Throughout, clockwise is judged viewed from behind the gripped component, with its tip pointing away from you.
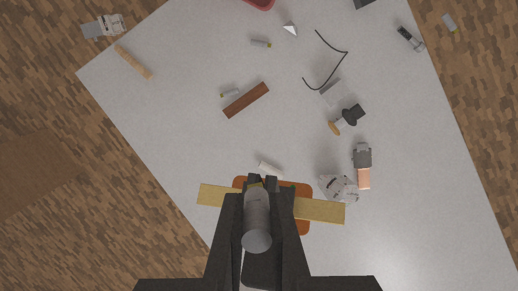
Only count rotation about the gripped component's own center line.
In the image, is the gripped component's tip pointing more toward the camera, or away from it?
Away

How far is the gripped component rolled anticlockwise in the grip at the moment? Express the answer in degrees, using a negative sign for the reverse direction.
14
